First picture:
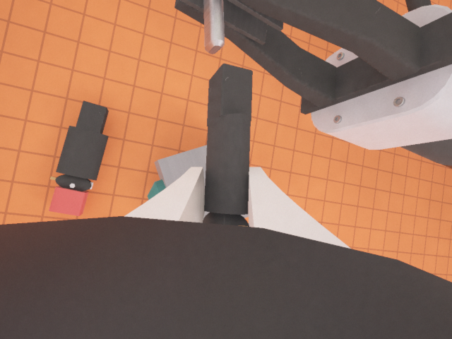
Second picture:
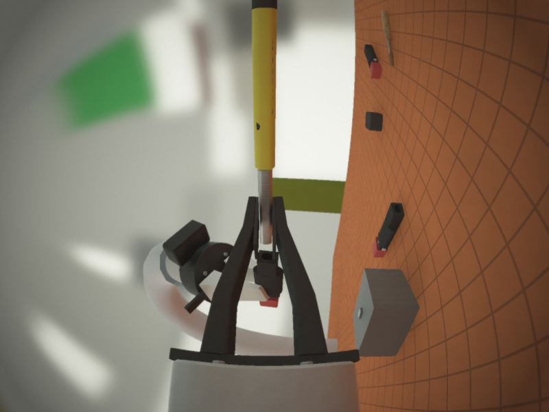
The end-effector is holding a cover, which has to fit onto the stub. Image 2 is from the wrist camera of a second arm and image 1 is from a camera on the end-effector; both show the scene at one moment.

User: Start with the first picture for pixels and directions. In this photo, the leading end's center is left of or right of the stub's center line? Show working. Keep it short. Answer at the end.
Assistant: Leading end at (229, 75), stub at (214, 50)
Gap along the axis ≈ 7.7 mm
Pushed straight on, it lands at (229, 56)
Its miss has a component of 14.4 px right
Scale that way ≈ 2.69 px/mm
Offset = 14.4 / 2.69 = 5.4 mm
Answer: Right

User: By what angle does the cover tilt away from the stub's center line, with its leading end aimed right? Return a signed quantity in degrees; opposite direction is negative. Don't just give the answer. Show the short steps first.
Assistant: Leading end at (229, 75)
50 mm back along its center line: (224, 208)
If it were straight, that would be at (234, 208)
The difference has a component of 9.6 px left
At about 2.78 px/mm, that's 9.6 / 2.78 = 3.5 mm
Its rear end leans asin(3.5 / 50) = 4° that way, so its leading end points right
Answer: +4

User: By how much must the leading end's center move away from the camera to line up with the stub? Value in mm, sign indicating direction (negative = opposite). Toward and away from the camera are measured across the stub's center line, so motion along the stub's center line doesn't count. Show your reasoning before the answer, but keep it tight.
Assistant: The first picture: leading end at (229, 75), stub at (214, 50)
The second picture: leading end at (267, 256), stub at (266, 243)
Let g be the gap along the axis, d the offset away from the first picture's camera, and s the offset to the right in the first picture
s ≈ 5.4 mm
In the first picture it looks 8.9 mm out along the axis: 0.87 g + 0.49 d - 0.01 s = 8.9
In the second picture it looks 1.1 mm across the axis (right is positive): 0.84 d - 0.54 s = 1.1
Solving: g = 7.6 mm, d = 4.8 mm
Answer: -4.8

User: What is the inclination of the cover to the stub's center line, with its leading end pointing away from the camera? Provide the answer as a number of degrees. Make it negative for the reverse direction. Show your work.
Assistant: If it were straight, the cover would be seen about 65° from end-on
It's seen about 64° from end-on
Its rear end leans 65 - 64 = 1° towards the camera, so its leading end points away from the camera
Answer: +1

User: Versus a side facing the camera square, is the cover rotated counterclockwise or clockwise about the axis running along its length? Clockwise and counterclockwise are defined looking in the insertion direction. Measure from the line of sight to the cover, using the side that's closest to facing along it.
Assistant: Clockwise

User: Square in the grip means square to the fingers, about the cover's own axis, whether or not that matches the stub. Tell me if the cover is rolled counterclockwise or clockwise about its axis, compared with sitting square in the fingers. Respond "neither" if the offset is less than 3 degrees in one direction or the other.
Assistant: Clockwise

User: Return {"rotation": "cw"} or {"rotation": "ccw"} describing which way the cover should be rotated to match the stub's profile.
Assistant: {"rotation": "cw"}
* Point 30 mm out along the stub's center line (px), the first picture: (216, 131)
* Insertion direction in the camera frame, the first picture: [-0.03, -1.00, 0.08]
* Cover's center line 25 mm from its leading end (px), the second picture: (268, 274)
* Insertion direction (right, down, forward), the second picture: [0.01, -0.80, -0.60]
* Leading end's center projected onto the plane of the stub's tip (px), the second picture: (267, 249)
